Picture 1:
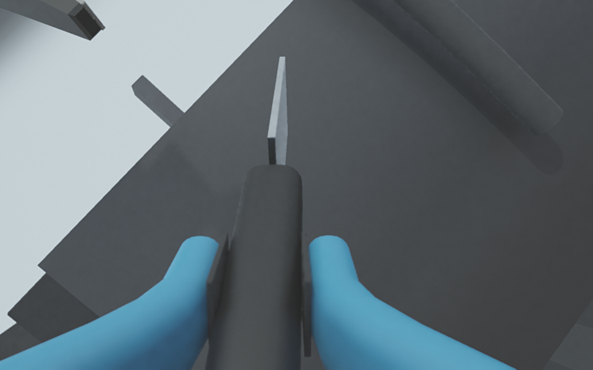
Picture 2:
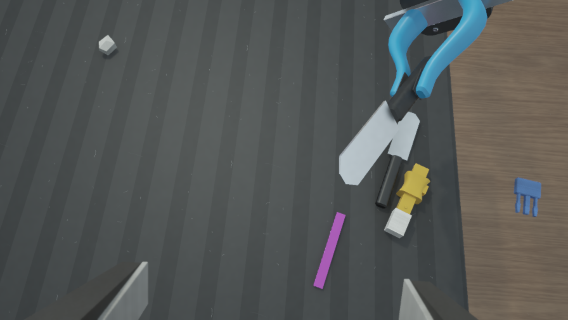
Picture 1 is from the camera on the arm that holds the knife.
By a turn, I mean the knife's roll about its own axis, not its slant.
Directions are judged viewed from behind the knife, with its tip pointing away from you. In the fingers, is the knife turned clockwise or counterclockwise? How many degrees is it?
Counterclockwise, 2 degrees
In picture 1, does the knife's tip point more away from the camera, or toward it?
Away
